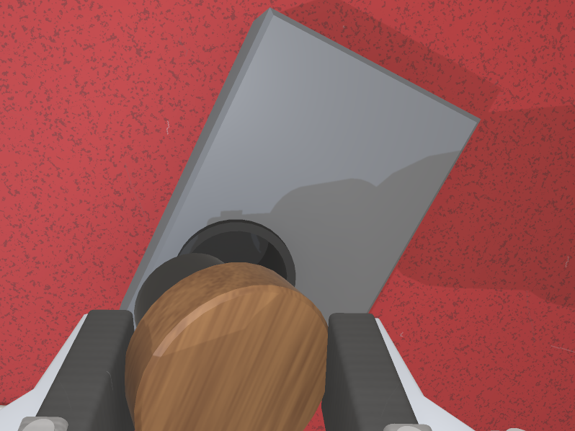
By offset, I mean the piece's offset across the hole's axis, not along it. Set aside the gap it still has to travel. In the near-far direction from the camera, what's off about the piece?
It's too near the camera.
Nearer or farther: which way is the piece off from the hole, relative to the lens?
Nearer
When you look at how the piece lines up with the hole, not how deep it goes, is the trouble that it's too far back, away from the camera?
No
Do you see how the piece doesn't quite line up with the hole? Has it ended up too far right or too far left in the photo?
It's ended up too far left.
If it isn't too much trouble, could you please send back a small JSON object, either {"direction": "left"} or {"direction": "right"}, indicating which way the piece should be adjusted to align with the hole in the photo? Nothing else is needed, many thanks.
{"direction": "right"}
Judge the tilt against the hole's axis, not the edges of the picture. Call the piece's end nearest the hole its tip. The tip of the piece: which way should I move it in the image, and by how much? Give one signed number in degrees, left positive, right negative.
-20°
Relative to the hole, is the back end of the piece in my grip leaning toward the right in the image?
Yes
